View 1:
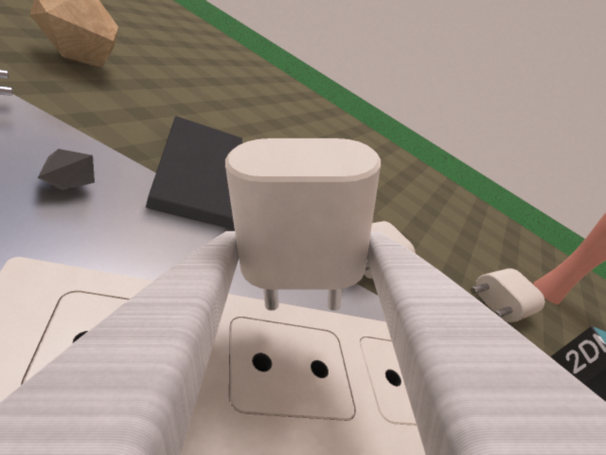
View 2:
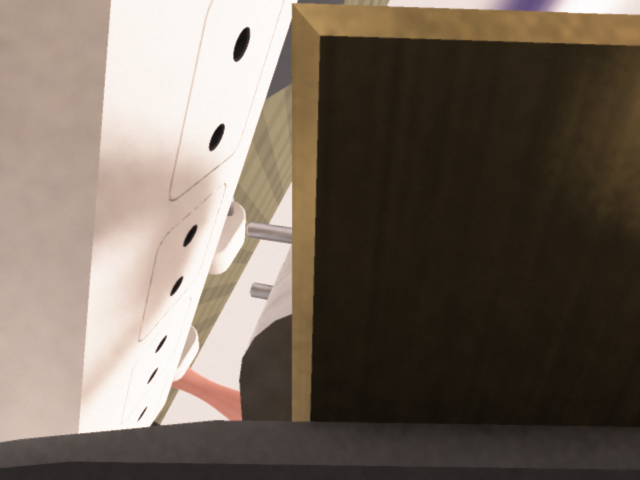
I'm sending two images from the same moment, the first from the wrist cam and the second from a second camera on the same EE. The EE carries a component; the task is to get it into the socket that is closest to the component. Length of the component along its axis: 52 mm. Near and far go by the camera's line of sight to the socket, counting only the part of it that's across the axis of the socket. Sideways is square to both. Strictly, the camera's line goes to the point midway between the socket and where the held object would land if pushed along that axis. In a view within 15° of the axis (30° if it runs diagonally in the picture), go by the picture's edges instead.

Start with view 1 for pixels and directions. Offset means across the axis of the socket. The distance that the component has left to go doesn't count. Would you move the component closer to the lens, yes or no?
Yes
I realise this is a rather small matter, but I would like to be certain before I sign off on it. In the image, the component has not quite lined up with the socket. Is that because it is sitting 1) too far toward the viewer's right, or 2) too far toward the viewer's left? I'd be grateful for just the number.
2
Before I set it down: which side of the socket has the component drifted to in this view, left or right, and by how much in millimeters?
Left, 7 millimeters
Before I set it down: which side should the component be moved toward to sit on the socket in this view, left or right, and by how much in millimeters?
Right, 7 millimeters
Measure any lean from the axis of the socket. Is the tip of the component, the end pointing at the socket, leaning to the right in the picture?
Yes
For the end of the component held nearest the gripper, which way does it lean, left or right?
left
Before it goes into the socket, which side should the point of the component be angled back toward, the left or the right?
It should be angled back toward the left.
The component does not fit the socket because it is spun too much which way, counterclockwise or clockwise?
clockwise
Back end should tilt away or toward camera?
away
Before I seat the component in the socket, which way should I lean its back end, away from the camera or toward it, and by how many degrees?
Away from the camera, by 14 degrees.
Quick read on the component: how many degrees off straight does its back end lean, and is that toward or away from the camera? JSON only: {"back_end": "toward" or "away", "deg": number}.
{"back_end": "toward", "deg": 14}
